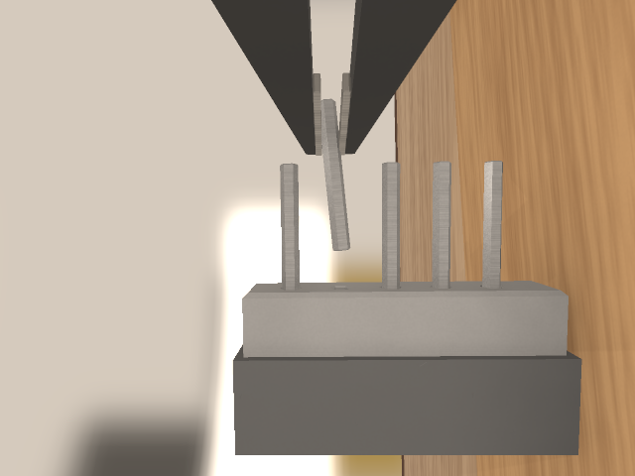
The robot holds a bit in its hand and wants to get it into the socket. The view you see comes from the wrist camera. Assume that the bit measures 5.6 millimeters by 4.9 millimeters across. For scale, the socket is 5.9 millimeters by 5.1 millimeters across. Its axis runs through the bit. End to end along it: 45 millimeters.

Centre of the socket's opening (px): x=340, y=287
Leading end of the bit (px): x=341, y=249
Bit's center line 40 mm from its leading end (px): x=328, y=119
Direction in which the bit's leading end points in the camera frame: [0.11, 0.99, 0.06]
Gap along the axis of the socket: 12.0 mm
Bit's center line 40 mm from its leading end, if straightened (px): x=340, y=118
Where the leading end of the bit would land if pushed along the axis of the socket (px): x=342, y=288
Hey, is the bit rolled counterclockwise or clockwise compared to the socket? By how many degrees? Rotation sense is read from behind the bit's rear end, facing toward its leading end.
Counterclockwise, 9.6°
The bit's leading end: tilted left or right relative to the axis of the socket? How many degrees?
Right, 5.4°
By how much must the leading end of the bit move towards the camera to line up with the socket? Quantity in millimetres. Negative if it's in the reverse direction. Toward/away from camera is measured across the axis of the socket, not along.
-1.3
